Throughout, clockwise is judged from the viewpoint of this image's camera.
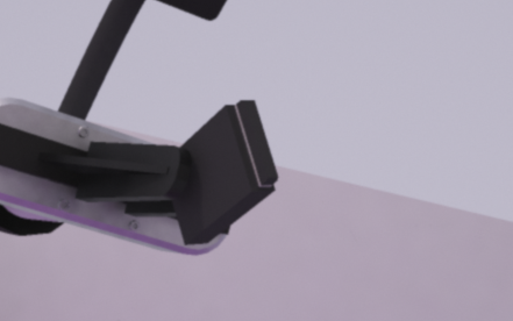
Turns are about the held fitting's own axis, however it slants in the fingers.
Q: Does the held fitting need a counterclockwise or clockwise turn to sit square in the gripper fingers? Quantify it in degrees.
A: 20° clockwise
